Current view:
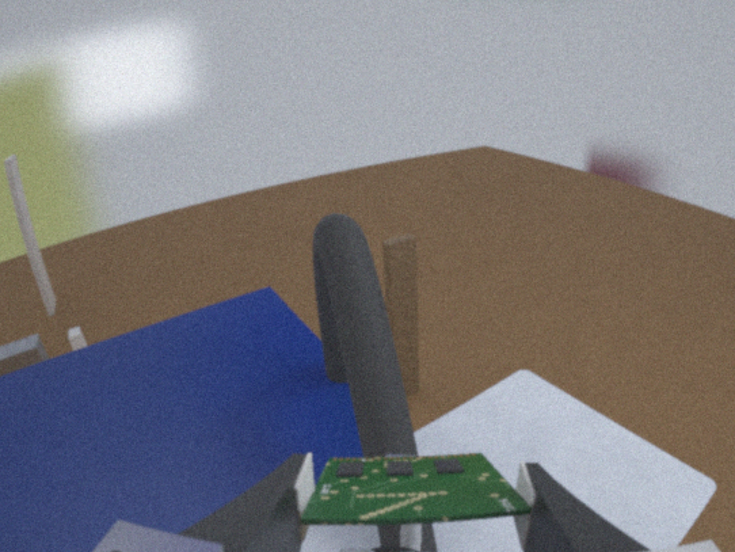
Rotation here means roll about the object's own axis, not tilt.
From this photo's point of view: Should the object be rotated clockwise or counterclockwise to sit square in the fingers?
Clockwise
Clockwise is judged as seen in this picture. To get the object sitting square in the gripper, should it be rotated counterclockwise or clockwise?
Clockwise
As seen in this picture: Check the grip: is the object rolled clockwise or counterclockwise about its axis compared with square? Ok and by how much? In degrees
Counterclockwise, 3.9 degrees
